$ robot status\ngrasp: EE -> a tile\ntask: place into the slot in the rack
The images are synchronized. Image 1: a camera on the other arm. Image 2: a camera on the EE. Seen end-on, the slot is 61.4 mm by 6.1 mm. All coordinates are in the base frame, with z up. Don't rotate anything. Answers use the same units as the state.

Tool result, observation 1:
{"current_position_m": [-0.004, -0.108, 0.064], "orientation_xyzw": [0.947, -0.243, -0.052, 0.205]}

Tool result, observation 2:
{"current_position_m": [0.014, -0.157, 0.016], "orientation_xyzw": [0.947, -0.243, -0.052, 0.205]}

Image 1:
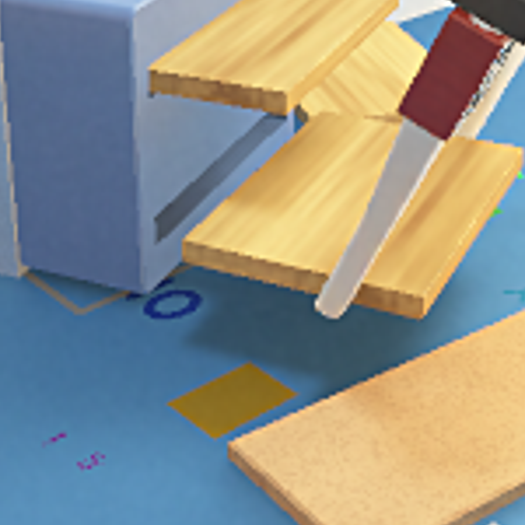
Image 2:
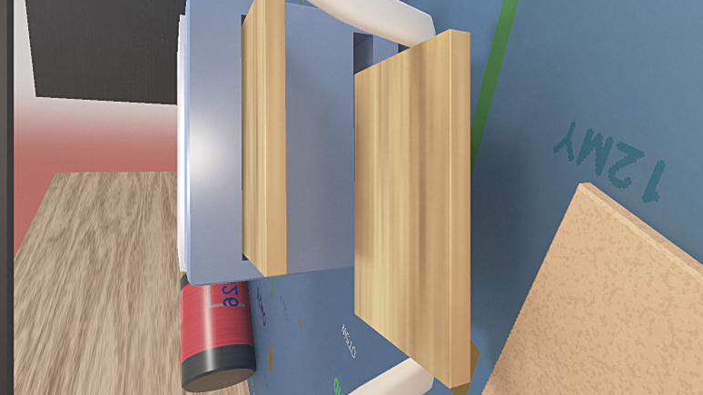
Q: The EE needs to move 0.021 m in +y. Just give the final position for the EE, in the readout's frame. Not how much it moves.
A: [0.014, -0.136, 0.016]

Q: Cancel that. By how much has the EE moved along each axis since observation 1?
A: [0.018, -0.049, -0.048]
